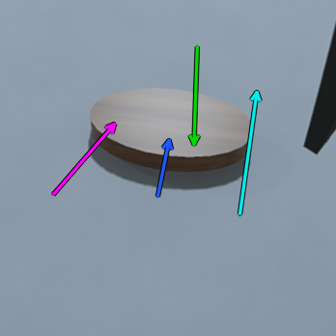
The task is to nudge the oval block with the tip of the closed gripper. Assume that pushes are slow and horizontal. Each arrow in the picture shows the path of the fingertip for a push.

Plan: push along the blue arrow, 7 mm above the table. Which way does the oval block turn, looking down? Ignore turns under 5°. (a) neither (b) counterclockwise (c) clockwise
a
